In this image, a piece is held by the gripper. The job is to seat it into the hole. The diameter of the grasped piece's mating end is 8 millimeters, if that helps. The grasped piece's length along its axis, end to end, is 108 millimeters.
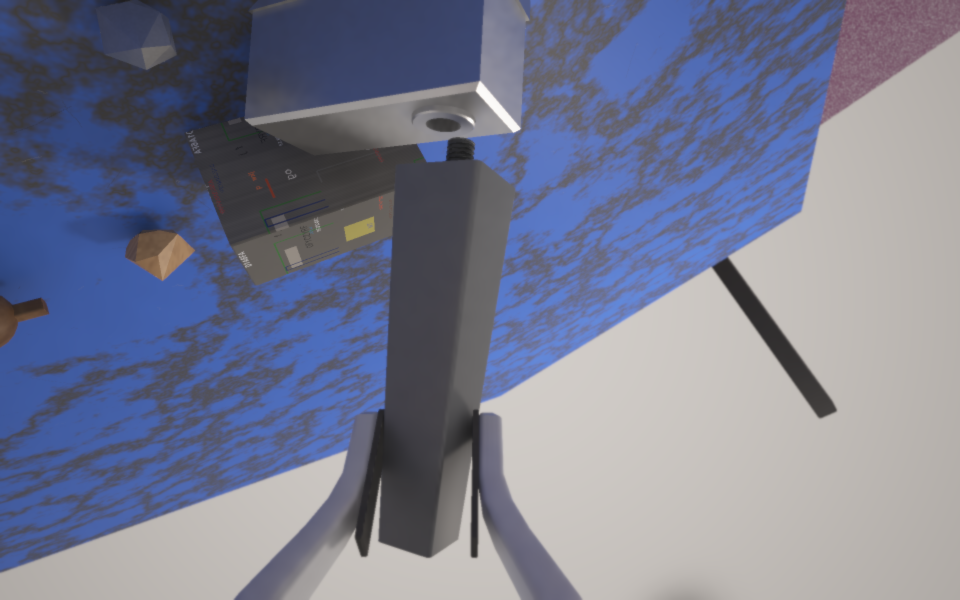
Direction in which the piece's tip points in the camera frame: [0.10, -0.99, 0.07]
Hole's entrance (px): [443, 125]
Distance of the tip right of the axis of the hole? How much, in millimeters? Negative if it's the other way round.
5
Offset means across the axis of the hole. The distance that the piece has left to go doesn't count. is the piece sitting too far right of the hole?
yes
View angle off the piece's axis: 69°
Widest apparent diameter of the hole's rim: 35 px
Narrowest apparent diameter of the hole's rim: 14 px
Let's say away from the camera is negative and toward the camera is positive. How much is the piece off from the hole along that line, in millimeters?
-3 mm
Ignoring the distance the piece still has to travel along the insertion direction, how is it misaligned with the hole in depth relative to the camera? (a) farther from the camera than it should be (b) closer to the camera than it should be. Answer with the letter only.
a
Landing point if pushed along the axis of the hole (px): [462, 131]
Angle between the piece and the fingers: 46°
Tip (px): [461, 142]
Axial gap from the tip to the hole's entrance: 3 mm
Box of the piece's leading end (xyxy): [447, 136, 475, 147]
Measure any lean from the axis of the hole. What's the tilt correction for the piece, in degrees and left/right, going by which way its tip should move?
3° left
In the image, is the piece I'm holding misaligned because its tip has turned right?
Yes
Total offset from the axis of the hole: 6 mm
